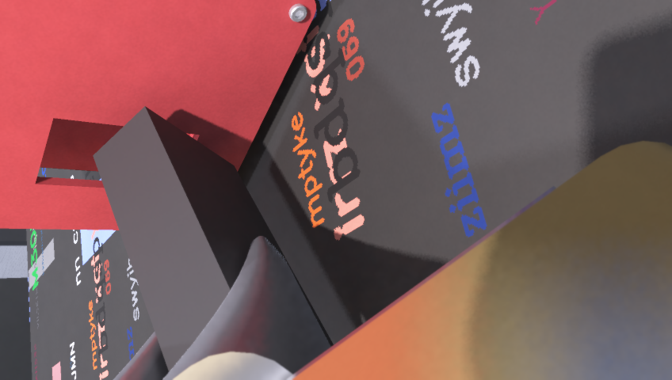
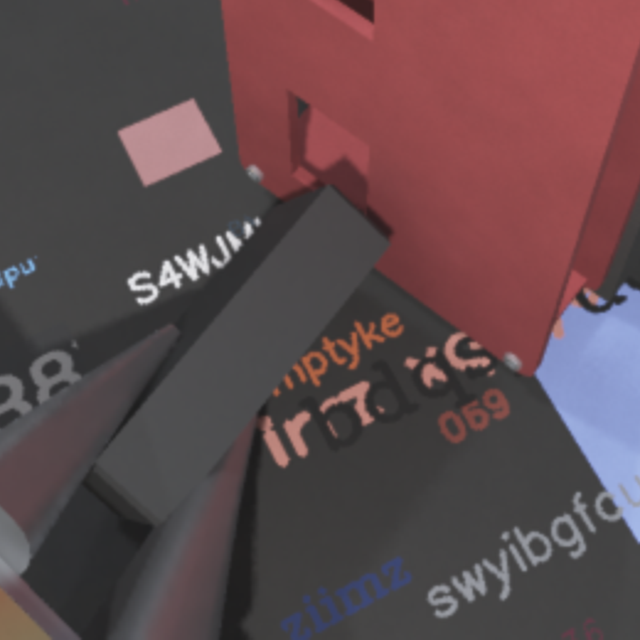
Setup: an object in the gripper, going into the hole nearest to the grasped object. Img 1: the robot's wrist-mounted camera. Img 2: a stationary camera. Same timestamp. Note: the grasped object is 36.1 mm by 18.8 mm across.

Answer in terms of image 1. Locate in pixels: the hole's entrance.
(120, 158)
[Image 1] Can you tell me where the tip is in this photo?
(167, 158)
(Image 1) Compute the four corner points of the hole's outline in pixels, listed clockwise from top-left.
(53, 118), (199, 134), (174, 191), (35, 184)
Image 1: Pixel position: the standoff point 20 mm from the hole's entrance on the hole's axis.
(136, 208)
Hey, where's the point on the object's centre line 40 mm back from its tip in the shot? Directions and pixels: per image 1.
(216, 264)
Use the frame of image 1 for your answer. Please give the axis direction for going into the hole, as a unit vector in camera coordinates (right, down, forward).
[-0.42, -0.68, 0.60]
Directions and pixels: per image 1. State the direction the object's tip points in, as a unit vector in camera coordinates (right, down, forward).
[-0.45, -0.66, 0.60]
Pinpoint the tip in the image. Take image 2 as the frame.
(333, 220)
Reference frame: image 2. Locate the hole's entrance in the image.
(328, 161)
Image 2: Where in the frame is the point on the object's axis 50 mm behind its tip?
(189, 394)
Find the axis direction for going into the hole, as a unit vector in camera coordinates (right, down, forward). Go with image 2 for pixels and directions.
[0.62, -0.66, 0.44]
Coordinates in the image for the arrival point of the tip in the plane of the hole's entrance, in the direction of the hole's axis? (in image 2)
(352, 199)
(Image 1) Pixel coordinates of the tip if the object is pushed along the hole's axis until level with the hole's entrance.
(160, 142)
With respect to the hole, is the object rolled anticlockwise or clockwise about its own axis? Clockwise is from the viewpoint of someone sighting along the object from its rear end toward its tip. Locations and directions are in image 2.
clockwise
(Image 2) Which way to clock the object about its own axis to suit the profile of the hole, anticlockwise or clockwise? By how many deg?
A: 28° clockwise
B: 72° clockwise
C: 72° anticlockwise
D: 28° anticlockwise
D
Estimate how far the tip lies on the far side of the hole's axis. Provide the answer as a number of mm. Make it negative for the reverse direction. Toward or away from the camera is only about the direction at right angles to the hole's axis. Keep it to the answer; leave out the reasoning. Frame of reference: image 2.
6.8
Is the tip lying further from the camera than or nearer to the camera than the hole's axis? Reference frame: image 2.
further
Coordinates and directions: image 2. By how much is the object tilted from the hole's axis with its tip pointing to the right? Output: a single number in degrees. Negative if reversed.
-2
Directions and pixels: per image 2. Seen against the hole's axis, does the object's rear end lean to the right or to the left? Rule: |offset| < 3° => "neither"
neither
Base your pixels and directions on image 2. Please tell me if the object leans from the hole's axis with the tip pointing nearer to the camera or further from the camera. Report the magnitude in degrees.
nearer, 1°
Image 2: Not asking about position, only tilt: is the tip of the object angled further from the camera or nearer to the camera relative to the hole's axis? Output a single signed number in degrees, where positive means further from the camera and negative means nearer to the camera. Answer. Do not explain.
-1
